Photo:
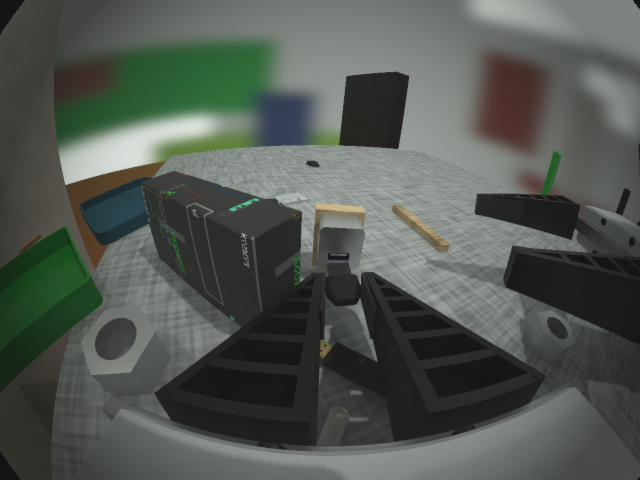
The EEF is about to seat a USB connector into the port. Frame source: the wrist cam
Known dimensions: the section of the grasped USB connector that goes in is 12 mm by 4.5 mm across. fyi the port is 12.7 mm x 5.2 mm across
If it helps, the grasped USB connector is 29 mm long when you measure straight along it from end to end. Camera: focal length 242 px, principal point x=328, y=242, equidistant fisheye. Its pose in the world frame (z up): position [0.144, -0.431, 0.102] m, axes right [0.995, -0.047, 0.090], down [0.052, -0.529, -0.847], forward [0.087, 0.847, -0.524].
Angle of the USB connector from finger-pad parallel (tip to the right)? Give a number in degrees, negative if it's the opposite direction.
-6
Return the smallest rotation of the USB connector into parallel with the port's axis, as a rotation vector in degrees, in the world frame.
[0, 0, -4]
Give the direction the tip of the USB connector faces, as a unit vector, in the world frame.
[-0.06, 1.00, 0.00]
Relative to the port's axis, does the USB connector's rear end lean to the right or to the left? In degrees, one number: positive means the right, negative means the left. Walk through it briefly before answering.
Tip at x=337, y=265
20 mm back along its center line: x=343, y=289
If it were straight, that would be at x=340, y=289
The difference has a component of 2.4 px to the right
At about 1.98 px/mm, that's 2.4 / 1.98 = 1.2 mm
Its rear end leans asin(1.2 / 20) = 3° that way, so its tip points to the left
Answer: 3
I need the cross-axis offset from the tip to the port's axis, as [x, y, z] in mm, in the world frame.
[1.0, 0.0, 0.5]
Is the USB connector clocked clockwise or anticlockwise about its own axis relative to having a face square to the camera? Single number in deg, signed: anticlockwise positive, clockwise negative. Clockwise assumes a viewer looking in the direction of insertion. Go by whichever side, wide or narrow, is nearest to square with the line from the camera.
-11
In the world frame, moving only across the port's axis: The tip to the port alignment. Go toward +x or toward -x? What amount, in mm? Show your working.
Move to the right ≈ 1.0 mm, along [0.98, 0.00, 0.22]
Move away from the viewer ≈ -0.3 mm, along [0.22, 0.00, -0.98]
x: 1.0 × 0.98 + -0.3 × 0.22 = 0.9 mm
Answer: 0.9 mm +x
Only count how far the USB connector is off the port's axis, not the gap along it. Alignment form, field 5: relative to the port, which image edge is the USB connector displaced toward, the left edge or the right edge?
Left edge
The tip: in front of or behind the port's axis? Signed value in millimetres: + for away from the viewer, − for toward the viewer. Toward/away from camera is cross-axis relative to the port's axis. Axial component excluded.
0.3
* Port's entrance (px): x=338, y=256
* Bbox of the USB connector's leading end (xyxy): [327, 261, 348, 269]
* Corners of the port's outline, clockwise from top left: x=328, y=252, x=349, y=253, x=348, y=260, x=327, y=259
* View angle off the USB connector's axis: 38 deg
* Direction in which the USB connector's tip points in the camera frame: [-0.11, -0.53, 0.84]
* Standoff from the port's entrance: 8.2 mm
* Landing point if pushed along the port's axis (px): x=336, y=257
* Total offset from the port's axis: 1.1 mm
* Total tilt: 4 deg
